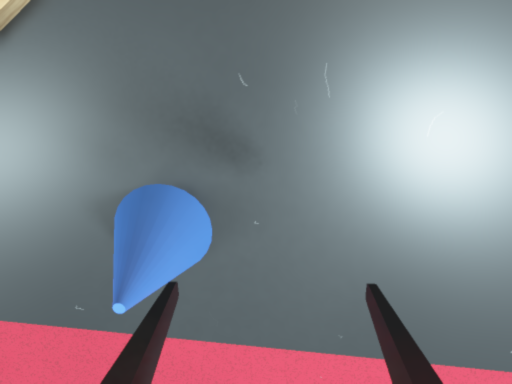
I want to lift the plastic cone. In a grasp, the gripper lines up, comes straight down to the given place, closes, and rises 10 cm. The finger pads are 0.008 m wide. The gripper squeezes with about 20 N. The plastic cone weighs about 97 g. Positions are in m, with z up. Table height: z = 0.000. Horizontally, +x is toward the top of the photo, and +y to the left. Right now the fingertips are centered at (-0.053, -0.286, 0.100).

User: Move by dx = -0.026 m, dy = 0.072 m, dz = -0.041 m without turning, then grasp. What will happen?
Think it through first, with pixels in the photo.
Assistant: Open fingertips: (67, 278) and (207, 279)
Their height above the table: 0.059 m
Way in: clear.
The fingers overlap it by 0.023 m from their tips.
Width at the pads: 0.023 m
Once gripped, the pads press on it about 20° from head-on.
Weight: about 97 g
Center of mass: (153, 246), 0.001 m horizontally from the middle of where it's gripped
The pads can hold that.
Answer: It's held firmly, and lifts cleanly.
